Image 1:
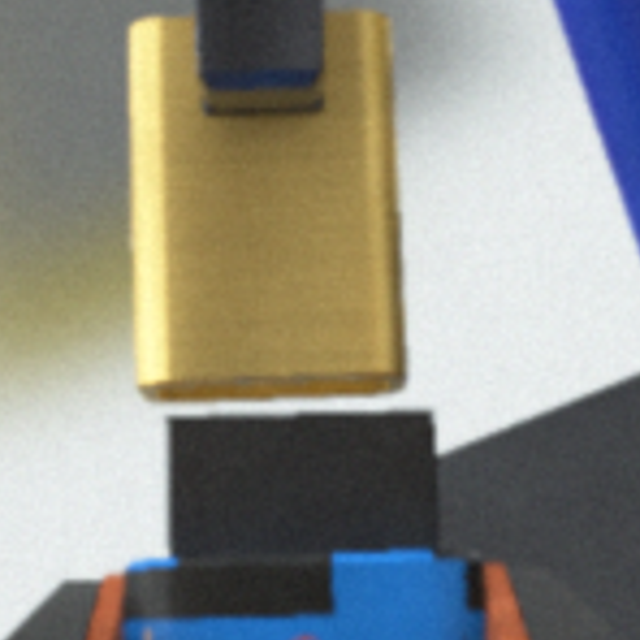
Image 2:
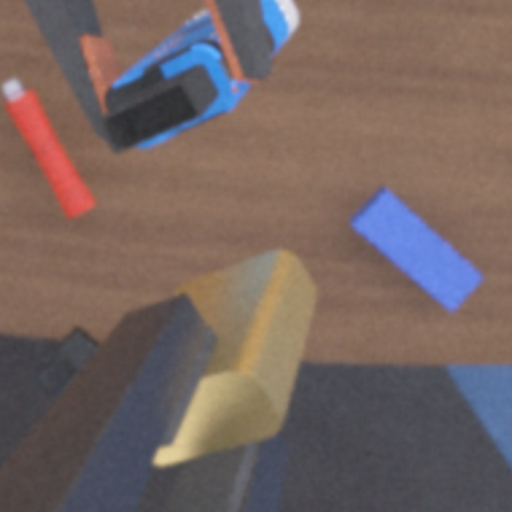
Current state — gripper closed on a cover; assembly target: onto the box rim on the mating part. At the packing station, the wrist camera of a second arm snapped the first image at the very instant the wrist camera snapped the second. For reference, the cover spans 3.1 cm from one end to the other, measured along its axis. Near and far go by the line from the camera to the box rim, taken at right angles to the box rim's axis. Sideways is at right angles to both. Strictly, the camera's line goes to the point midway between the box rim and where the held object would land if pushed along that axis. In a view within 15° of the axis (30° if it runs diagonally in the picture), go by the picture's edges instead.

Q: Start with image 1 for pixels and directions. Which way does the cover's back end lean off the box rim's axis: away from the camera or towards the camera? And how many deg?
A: 1 degree away
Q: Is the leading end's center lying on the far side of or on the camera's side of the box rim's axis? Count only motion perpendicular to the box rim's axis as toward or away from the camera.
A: far side
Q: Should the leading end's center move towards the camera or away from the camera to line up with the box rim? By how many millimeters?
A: 31 mm towards
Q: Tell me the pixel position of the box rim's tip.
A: x=300, y=418
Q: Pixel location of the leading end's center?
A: x=273, y=391
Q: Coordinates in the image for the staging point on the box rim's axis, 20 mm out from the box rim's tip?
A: x=293, y=128
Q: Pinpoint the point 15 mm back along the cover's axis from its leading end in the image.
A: x=267, y=216
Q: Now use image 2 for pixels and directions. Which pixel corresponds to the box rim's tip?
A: x=148, y=118
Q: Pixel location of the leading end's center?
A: x=245, y=295
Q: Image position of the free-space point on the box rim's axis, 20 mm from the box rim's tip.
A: x=100, y=167
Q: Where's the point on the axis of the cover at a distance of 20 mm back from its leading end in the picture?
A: x=214, y=369
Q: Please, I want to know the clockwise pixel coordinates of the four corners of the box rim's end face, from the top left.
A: x=94, y=121, x=185, y=78, x=205, y=115, x=114, y=156
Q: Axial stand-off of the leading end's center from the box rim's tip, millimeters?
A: 6 mm
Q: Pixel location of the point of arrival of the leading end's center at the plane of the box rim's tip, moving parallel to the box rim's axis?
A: x=254, y=275
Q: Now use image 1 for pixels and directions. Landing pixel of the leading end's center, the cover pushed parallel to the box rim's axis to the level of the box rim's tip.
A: x=274, y=465
